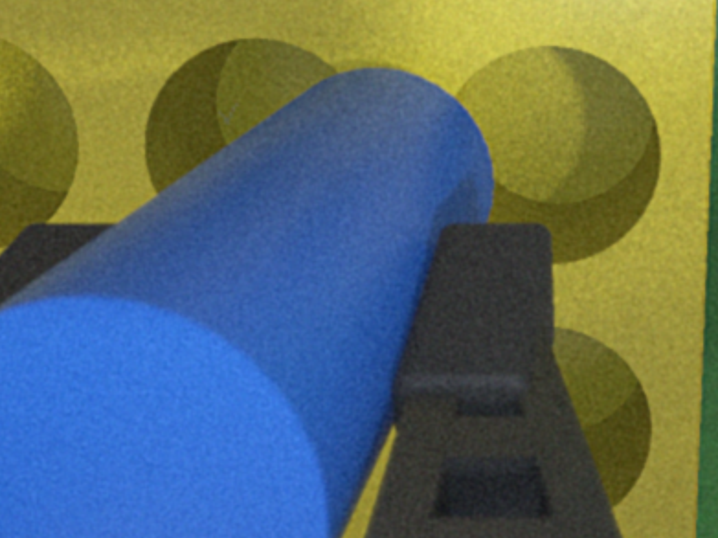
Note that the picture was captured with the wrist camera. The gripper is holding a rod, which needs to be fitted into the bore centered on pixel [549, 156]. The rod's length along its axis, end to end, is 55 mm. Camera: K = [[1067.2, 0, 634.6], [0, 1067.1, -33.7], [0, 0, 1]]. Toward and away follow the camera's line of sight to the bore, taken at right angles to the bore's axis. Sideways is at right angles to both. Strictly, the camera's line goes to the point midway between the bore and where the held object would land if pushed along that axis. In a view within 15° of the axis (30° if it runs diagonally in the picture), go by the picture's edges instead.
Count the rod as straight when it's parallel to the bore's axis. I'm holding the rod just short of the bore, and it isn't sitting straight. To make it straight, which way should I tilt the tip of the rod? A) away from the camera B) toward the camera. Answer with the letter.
A
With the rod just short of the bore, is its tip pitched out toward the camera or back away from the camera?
Out toward the camera
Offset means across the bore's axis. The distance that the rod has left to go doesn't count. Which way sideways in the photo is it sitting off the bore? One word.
left
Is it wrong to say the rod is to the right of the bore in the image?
Yes
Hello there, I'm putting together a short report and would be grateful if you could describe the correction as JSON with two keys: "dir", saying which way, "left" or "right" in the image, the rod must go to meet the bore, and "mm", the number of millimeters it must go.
{"dir": "right", "mm": 15.1}
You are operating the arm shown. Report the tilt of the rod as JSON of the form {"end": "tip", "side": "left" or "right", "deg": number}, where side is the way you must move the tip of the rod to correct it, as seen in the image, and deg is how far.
{"end": "tip", "side": "left", "deg": 2}
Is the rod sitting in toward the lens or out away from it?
out
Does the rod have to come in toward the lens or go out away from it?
in
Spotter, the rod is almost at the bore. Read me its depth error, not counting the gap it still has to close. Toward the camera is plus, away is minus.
-8.6 mm
